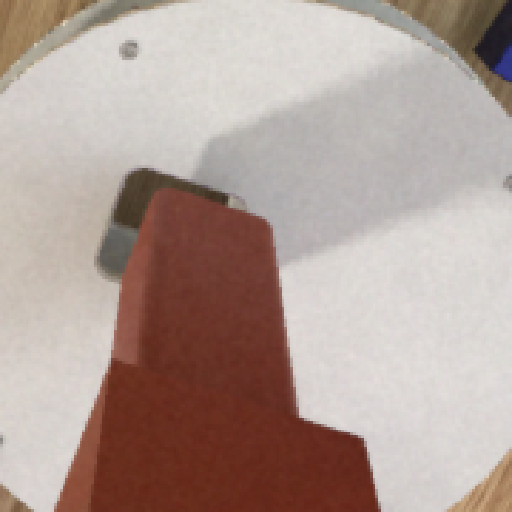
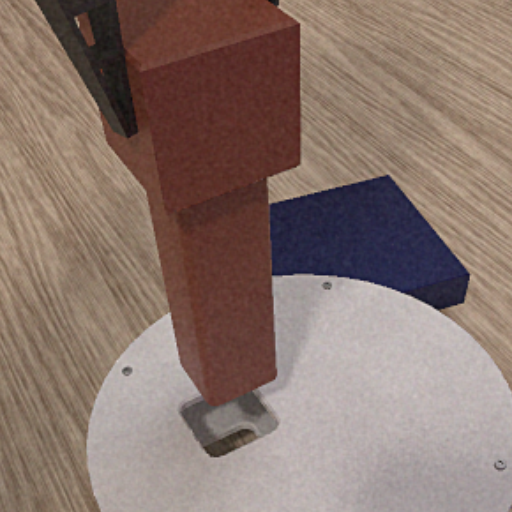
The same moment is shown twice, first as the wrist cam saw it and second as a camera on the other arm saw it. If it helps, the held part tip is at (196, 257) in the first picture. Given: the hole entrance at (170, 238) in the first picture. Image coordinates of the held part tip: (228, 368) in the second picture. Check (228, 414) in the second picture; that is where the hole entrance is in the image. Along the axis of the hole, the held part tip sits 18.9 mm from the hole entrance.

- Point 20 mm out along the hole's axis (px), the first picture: (168, 274)
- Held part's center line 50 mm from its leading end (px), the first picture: (195, 371)
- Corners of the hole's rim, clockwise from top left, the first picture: (131, 164), (250, 204), (208, 309), (92, 272)
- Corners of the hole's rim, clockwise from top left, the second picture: (176, 405), (244, 374), (282, 425), (211, 459)
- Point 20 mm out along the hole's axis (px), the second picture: (223, 381)
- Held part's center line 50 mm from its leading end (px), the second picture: (214, 263)
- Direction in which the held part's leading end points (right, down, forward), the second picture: [0.05, 0.63, 0.77]
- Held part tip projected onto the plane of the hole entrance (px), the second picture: (232, 400)
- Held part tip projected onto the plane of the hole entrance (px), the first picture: (196, 224)
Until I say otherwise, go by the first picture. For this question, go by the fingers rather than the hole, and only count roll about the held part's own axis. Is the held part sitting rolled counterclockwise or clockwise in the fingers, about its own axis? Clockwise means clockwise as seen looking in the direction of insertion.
Clockwise
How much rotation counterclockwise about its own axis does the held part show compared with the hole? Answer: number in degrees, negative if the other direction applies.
0.0
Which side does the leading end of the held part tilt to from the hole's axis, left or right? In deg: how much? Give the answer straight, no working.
0.0°
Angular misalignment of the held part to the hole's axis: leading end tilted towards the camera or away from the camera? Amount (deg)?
0.0°
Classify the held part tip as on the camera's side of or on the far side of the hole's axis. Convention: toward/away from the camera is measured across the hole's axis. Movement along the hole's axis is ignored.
Camera's side
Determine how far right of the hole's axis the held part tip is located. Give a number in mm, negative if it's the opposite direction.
+6
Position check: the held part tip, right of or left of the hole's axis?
Right
